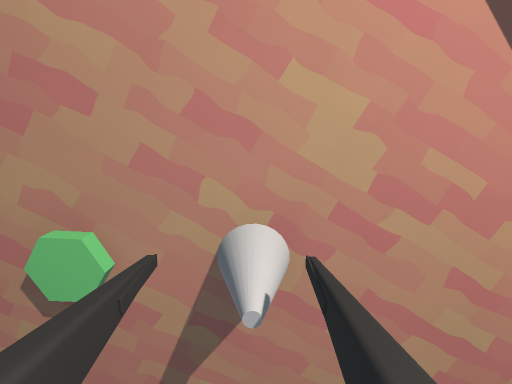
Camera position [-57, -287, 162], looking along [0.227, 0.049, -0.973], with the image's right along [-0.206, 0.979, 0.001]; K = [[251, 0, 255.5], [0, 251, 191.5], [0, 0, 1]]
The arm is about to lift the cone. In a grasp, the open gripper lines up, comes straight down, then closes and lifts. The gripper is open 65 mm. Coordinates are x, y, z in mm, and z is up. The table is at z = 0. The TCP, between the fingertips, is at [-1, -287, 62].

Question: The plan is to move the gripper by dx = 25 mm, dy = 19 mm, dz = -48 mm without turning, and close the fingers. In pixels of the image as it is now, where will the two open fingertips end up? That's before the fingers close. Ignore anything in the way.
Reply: [210, 262] and [310, 263]

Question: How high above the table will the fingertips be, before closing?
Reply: 14 mm

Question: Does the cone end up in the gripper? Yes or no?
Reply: Yes

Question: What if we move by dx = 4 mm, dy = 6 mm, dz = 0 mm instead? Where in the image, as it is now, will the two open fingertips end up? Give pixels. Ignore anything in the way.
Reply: [169, 270] and [315, 271]

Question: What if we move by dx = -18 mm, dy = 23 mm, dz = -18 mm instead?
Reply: [221, 218] and [351, 219]

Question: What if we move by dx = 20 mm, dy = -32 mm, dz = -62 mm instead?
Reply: [141, 232] and [236, 233]

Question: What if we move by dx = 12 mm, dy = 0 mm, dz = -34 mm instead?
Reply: [177, 248] and [289, 249]
